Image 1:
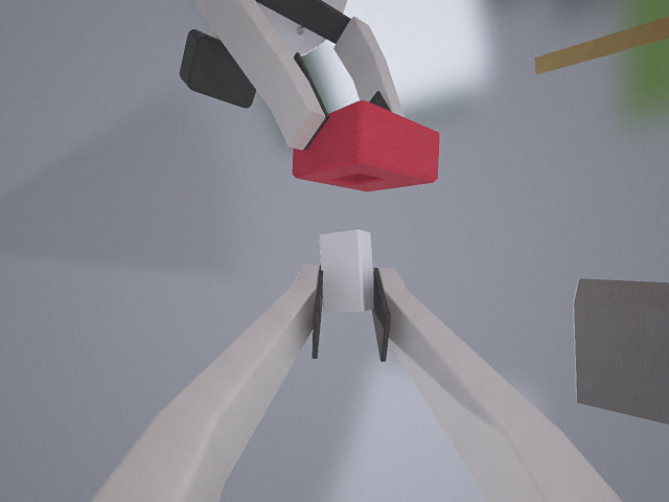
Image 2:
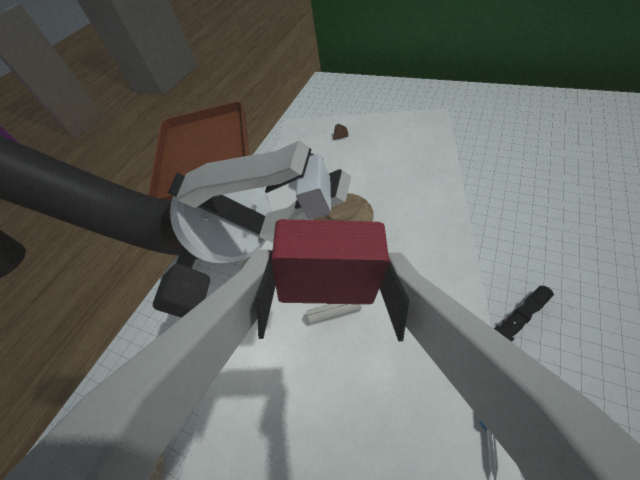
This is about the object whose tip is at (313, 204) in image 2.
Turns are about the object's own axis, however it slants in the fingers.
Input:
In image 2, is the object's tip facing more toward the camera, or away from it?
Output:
toward
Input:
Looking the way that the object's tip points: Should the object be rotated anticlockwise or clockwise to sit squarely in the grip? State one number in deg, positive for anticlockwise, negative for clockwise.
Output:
-28.7
